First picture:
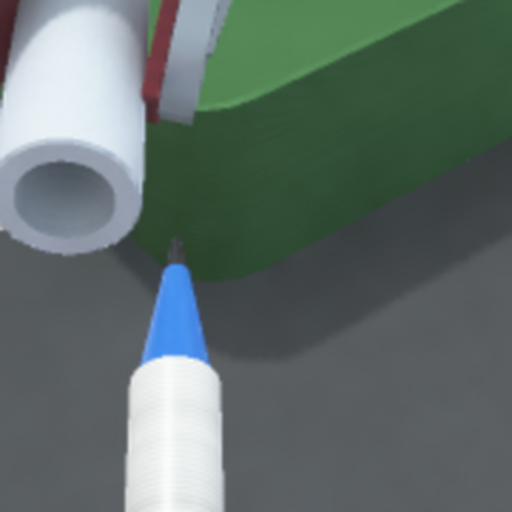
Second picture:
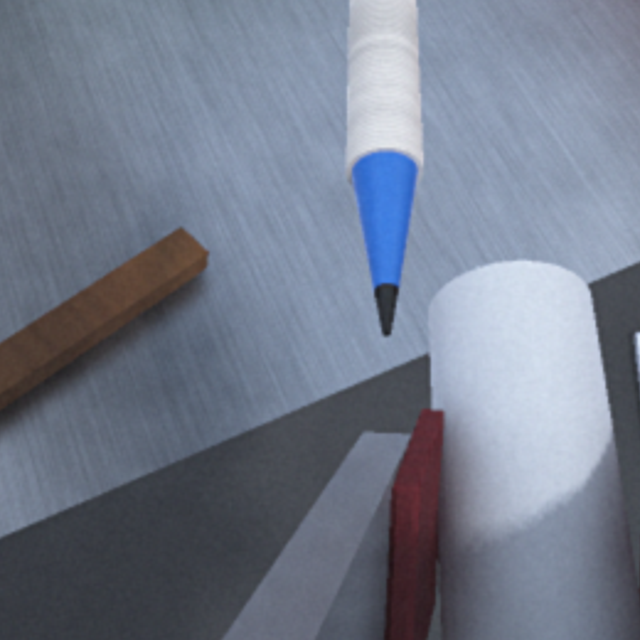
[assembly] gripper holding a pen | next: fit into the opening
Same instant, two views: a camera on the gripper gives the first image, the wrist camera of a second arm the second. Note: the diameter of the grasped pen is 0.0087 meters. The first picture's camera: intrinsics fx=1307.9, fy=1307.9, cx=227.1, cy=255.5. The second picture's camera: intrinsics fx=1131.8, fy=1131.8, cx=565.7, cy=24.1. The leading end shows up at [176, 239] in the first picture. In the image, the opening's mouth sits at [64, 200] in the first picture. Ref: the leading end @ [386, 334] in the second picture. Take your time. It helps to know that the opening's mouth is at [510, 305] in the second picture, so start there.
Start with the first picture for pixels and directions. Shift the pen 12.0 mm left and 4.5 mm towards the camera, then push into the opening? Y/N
Yes. It's already straight, so go ahead.
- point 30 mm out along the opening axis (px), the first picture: [41, 426]
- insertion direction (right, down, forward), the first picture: [-0.02, -0.69, 0.72]
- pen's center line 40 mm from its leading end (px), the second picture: [383, 52]
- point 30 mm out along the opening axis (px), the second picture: [487, 85]
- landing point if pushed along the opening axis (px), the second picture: [386, 335]
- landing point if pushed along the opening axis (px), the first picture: [176, 238]
